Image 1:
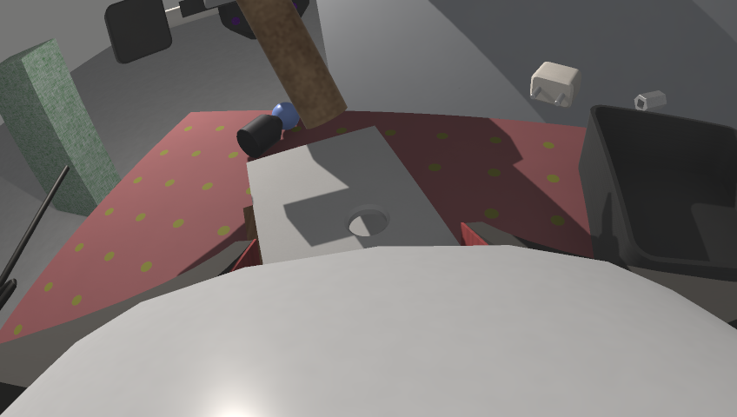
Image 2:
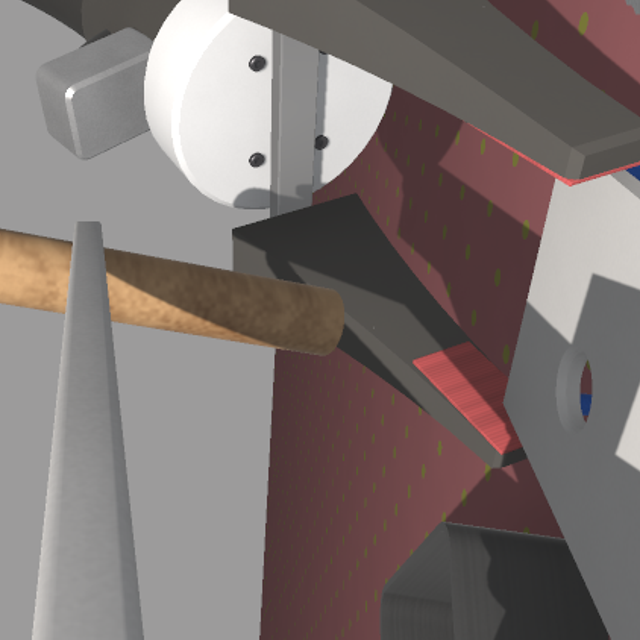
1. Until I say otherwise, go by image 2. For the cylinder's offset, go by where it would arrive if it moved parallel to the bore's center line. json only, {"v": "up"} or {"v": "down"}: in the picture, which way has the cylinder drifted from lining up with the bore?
{"v": "up"}
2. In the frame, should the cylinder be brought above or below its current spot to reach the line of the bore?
Below
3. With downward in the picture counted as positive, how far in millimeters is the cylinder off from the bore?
-8.2 mm
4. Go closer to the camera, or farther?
Farther.
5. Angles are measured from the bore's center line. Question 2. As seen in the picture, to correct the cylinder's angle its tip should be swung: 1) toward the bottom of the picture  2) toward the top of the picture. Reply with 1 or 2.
2
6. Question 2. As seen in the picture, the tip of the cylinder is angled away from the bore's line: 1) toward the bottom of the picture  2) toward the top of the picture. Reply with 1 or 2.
1
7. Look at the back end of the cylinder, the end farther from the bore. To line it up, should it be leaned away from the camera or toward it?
Away
